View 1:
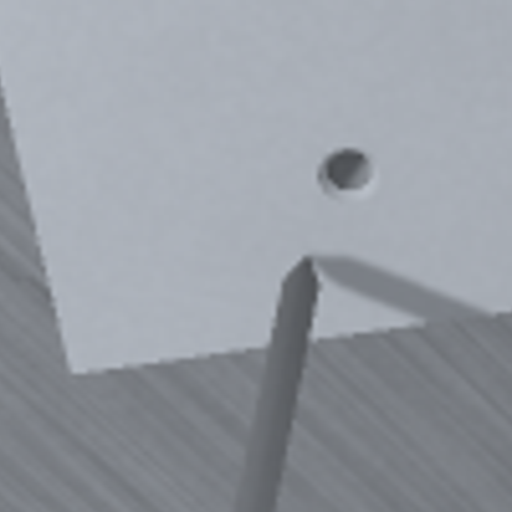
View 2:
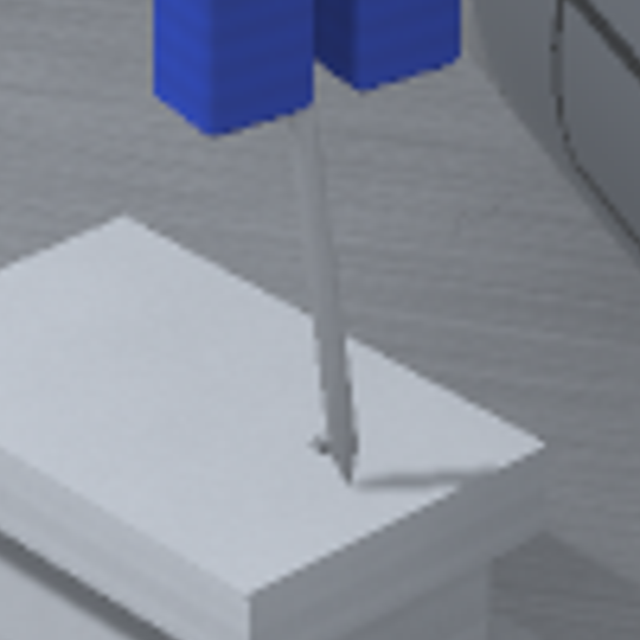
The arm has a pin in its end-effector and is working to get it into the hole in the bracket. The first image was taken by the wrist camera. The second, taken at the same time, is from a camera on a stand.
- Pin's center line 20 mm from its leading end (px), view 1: (264, 460)
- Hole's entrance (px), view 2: (335, 443)
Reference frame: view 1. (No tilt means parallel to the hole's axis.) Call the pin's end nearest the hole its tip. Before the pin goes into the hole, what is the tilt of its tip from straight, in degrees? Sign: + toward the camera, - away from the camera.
-2°
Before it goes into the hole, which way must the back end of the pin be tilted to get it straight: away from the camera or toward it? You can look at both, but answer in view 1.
The back end must be tilted 2° away from the camera.
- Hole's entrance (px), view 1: (349, 175)
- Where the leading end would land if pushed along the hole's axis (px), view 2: (348, 485)
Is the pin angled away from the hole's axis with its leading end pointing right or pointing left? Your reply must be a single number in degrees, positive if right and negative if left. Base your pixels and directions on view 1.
6
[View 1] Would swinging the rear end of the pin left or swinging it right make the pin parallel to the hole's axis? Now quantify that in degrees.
Right, 6°
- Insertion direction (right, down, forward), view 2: [0.02, 0.88, 0.48]
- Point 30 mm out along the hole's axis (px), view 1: (356, 509)
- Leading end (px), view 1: (306, 257)
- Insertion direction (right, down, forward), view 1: [0.00, -0.47, 0.88]
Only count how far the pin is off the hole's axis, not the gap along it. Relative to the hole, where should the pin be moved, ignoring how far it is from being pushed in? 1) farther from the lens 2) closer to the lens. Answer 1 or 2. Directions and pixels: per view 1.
2
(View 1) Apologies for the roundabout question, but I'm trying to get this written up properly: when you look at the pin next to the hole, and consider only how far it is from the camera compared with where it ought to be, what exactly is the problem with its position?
It's too far from the camera
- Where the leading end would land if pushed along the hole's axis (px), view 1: (306, 255)
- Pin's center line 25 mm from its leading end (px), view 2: (308, 167)
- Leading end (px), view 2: (348, 483)
